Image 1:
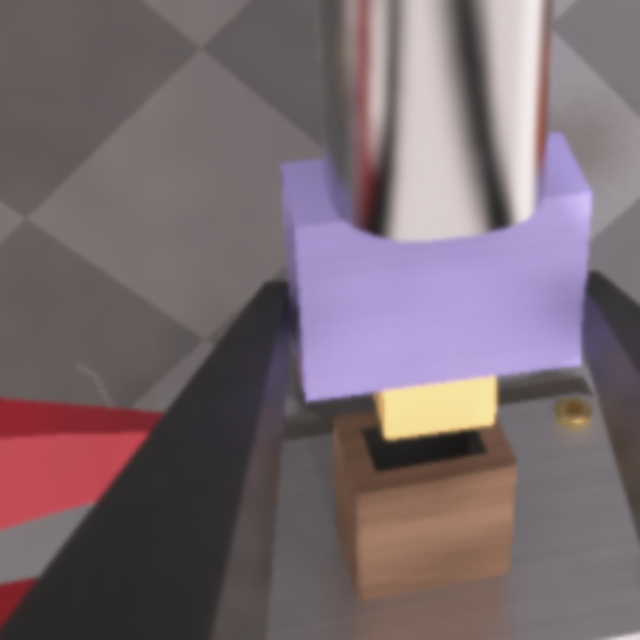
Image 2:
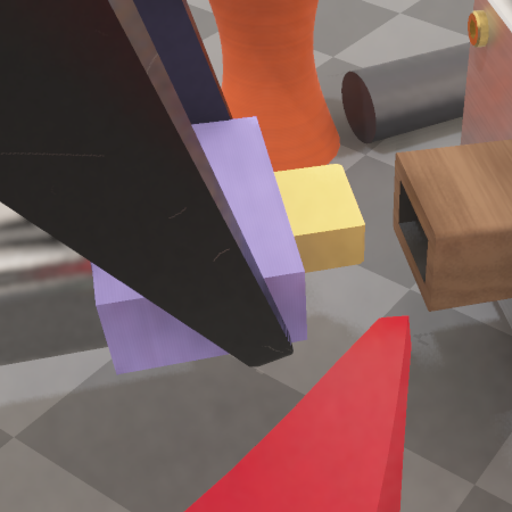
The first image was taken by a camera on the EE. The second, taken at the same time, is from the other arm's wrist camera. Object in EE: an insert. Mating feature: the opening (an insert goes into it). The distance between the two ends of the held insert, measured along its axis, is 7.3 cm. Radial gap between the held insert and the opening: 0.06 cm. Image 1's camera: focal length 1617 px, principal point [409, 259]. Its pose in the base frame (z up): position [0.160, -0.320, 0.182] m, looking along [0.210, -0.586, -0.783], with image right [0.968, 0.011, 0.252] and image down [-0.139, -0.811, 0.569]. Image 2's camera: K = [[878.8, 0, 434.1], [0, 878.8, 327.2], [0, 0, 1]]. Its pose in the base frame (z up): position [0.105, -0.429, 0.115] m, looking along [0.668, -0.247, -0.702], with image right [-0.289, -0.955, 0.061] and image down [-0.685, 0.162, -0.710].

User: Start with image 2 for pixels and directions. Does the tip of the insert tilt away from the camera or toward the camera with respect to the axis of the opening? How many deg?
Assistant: Away, 1 degree
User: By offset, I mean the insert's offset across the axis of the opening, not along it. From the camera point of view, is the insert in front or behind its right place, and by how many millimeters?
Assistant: In front, 3 mm
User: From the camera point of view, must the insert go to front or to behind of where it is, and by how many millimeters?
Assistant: To behind, 3 mm
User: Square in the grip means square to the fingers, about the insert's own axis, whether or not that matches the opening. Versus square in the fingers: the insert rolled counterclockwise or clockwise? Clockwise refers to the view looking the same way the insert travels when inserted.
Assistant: Counterclockwise
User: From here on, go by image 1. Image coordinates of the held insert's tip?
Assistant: [434, 413]
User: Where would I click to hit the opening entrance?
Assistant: [423, 441]
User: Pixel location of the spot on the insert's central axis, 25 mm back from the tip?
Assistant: [433, 247]
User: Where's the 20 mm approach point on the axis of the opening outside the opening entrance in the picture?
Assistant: [426, 317]
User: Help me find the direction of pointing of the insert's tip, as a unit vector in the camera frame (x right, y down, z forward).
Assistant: [0.01, 0.81, 0.59]
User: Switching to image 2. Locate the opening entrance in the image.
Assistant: [412, 231]
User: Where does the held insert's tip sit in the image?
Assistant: [352, 212]
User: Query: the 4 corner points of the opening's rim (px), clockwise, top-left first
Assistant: [400, 179], [428, 240], [425, 284], [398, 223]
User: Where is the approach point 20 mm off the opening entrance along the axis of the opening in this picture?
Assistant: [277, 250]
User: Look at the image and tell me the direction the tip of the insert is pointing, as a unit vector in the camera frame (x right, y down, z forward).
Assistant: [0.95, -0.18, 0.26]
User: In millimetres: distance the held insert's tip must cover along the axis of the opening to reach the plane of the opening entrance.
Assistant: 9 mm
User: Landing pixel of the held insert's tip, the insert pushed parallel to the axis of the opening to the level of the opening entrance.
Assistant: [414, 204]
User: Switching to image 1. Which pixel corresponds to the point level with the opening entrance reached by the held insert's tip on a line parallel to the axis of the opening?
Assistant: [432, 467]
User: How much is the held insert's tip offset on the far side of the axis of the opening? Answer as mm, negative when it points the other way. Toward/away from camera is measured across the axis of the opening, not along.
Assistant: -5
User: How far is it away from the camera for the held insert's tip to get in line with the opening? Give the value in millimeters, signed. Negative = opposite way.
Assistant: +5
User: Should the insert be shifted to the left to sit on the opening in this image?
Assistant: Yes
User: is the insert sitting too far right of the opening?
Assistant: yes
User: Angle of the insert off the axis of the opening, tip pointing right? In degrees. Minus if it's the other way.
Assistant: +1
